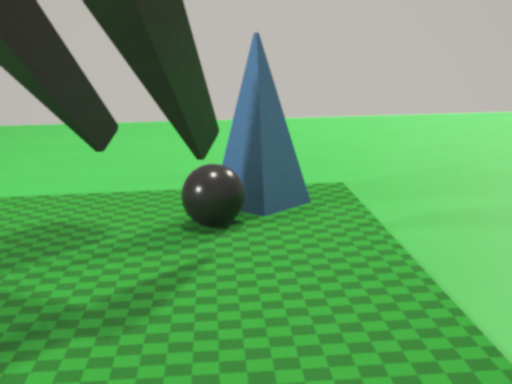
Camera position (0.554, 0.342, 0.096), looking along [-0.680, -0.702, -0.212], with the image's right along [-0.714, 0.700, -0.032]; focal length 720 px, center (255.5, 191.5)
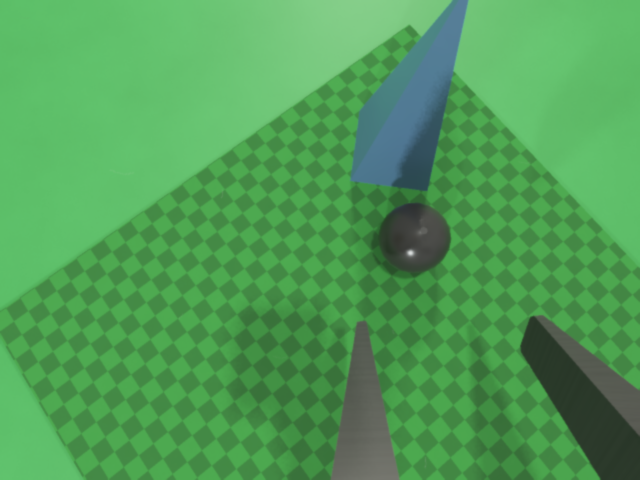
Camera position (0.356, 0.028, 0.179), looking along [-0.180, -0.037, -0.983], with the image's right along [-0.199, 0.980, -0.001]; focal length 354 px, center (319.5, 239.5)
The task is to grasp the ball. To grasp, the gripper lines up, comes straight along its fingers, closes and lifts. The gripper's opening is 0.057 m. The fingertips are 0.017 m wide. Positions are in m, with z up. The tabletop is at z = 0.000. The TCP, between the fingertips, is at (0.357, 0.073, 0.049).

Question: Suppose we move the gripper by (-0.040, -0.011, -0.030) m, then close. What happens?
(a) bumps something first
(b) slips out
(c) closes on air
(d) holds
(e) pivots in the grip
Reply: d

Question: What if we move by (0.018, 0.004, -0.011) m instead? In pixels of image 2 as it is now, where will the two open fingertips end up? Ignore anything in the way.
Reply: (363, 384) and (514, 378)

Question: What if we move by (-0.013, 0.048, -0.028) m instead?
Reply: (471, 325) and (602, 320)
